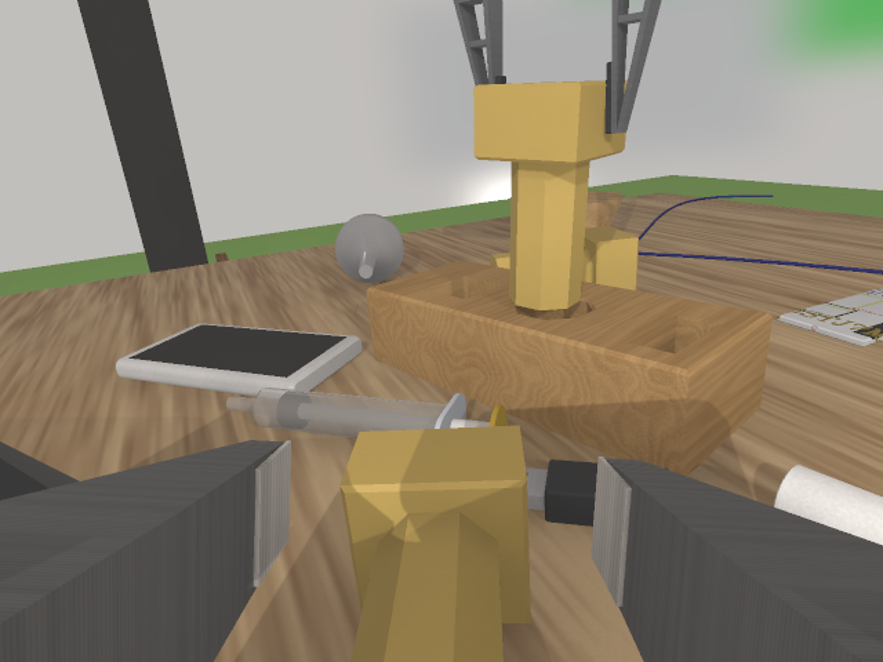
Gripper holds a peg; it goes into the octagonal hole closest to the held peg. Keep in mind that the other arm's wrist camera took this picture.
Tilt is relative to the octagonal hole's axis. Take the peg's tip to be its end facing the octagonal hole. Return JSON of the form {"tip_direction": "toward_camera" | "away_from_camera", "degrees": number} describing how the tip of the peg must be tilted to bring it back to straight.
{"tip_direction": "toward_camera", "degrees": 2}

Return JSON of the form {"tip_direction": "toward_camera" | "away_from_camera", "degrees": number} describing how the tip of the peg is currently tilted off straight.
{"tip_direction": "away_from_camera", "degrees": 2}

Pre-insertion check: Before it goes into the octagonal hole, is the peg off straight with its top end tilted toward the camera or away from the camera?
Its top end is tilted 2° toward the camera.

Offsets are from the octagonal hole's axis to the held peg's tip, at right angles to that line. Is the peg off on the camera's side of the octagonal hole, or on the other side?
the other side

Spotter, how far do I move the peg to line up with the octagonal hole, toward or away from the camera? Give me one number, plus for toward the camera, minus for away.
+3.8 mm

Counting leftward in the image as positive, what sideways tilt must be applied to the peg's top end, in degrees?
3°

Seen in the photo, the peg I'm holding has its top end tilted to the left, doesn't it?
No

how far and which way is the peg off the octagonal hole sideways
3.5 mm left

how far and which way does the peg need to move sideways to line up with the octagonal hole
3.5 mm right
